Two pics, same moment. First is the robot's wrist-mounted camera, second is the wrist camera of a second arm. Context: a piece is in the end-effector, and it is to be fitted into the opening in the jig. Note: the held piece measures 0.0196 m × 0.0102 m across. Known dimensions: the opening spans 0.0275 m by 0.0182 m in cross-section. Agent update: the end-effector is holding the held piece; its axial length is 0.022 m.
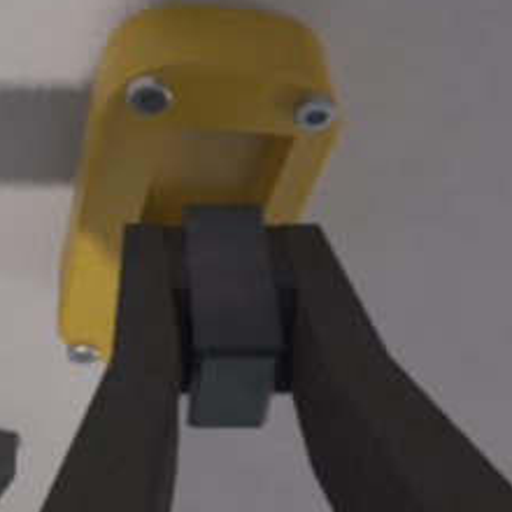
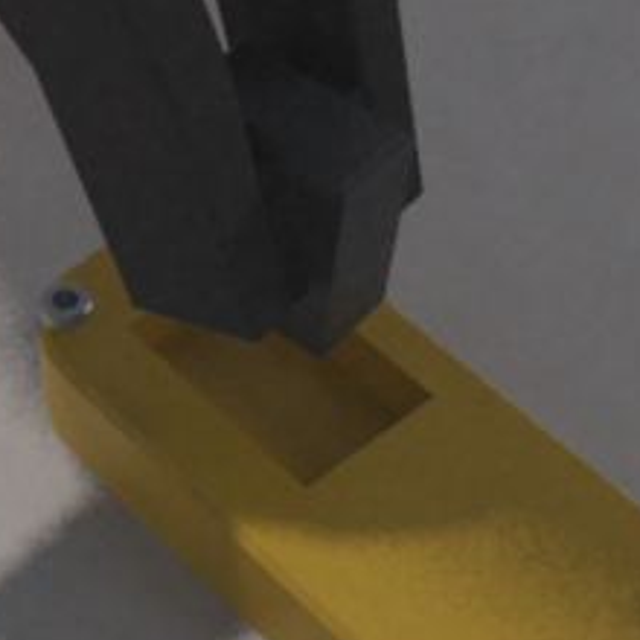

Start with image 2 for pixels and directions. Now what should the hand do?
Twist the piece 9° clockwise, as seen from its tail end. Then push it straight in.

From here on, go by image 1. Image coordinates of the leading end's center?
(216, 242)

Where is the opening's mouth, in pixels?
(209, 192)

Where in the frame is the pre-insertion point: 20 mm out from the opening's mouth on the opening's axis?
(222, 312)

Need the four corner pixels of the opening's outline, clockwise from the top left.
(166, 124), (296, 136), (247, 251), (133, 241)

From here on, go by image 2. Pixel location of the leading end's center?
(272, 286)

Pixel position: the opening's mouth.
(278, 361)

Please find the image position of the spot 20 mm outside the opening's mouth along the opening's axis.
(295, 220)

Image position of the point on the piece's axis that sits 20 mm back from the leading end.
(289, 129)

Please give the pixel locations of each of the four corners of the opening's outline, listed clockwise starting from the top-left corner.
(126, 326), (253, 246), (434, 396), (305, 488)

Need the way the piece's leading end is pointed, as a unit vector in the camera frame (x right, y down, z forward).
[-0.01, 0.54, 0.84]

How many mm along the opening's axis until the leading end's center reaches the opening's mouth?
10.0 mm

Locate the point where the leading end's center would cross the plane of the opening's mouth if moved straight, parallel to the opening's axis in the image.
(265, 353)

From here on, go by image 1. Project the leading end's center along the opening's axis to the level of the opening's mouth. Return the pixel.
(209, 185)
